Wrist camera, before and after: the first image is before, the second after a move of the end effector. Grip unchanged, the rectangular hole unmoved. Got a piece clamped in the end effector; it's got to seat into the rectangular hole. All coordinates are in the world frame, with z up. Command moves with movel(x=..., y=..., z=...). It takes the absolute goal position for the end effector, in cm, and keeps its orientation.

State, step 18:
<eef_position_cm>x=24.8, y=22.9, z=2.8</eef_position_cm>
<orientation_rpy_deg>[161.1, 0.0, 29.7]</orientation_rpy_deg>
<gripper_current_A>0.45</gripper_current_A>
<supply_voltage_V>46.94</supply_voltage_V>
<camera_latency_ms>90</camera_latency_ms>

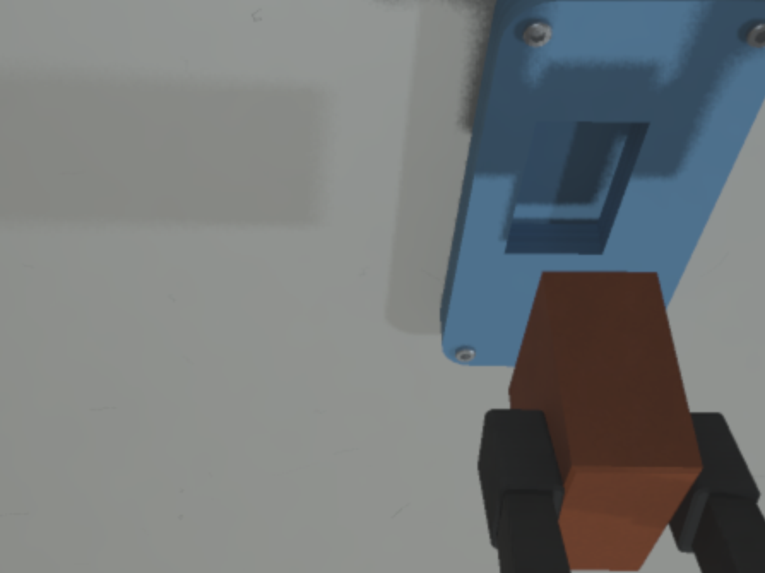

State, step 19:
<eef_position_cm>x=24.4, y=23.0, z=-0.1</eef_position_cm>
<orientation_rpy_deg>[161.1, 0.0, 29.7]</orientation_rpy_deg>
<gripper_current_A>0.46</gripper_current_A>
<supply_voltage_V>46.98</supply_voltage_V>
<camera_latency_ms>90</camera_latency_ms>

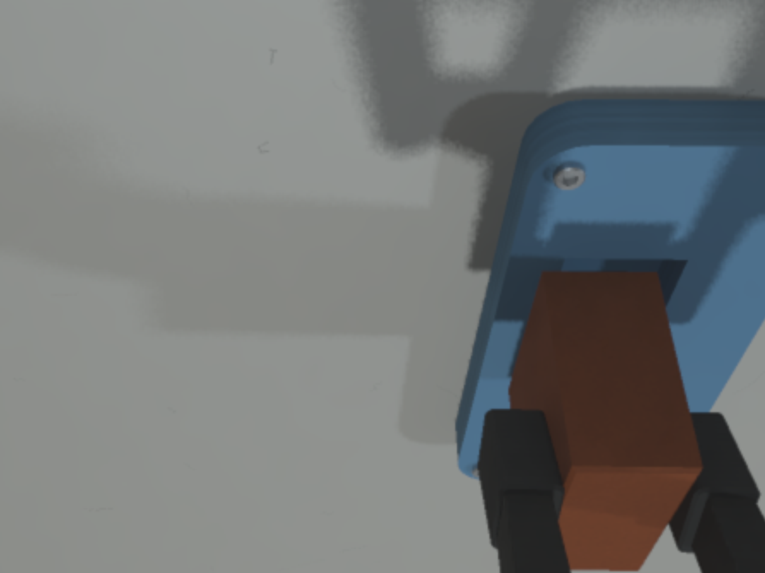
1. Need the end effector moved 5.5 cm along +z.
movel(x=24.4, y=23.0, z=5.4)
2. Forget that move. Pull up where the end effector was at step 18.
x=24.8, y=22.9, z=2.8
